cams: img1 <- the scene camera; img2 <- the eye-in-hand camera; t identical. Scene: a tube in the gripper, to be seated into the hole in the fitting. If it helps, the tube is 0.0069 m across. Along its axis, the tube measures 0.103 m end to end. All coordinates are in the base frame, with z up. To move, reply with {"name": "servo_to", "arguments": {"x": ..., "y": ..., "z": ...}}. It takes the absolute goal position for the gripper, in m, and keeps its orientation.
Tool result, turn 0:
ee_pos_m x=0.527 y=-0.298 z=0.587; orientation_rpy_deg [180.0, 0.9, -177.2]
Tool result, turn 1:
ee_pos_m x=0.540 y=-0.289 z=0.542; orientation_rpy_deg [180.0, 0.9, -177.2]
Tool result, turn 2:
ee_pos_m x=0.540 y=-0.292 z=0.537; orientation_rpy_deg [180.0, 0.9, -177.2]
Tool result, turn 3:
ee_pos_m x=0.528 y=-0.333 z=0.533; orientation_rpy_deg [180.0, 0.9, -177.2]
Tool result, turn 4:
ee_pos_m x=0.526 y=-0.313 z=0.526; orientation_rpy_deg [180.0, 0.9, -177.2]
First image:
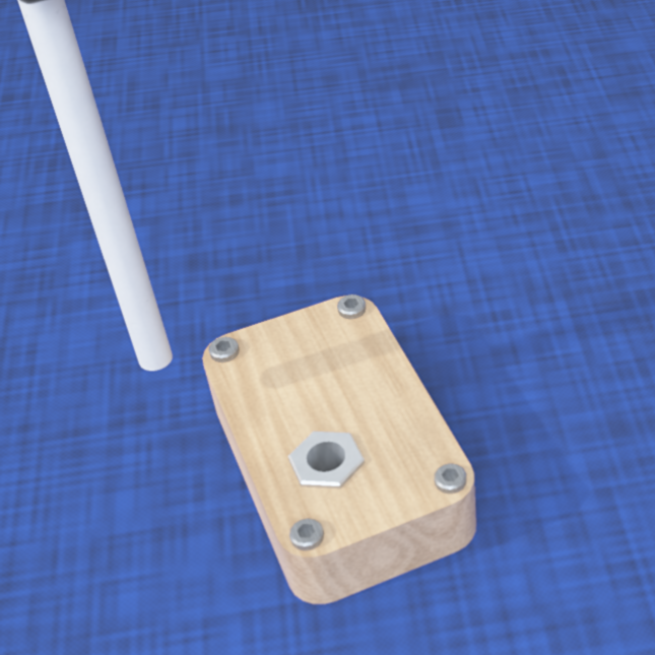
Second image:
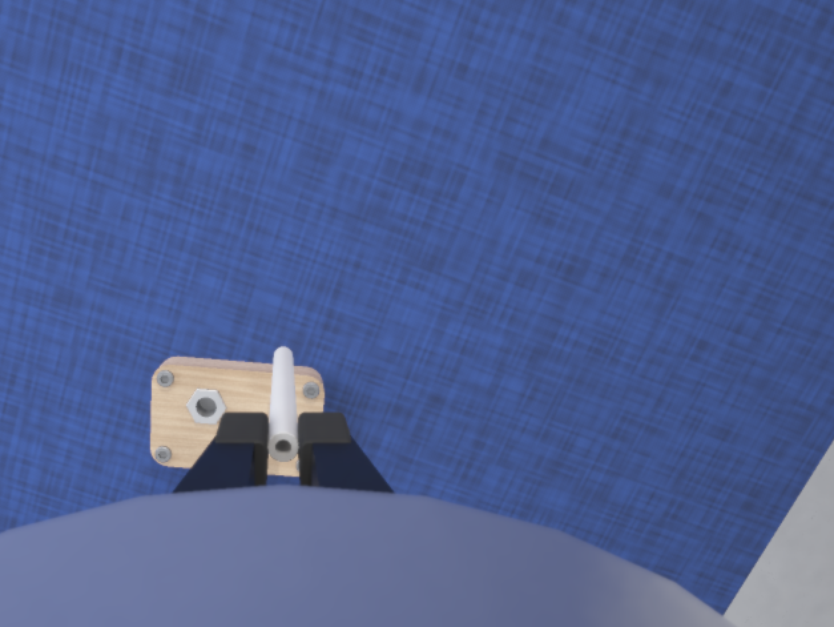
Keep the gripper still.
{"name": "servo_to", "arguments": {"x": 0.526, "y": -0.313, "z": 0.526}}
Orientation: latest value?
[180.0, 0.9, -177.2]
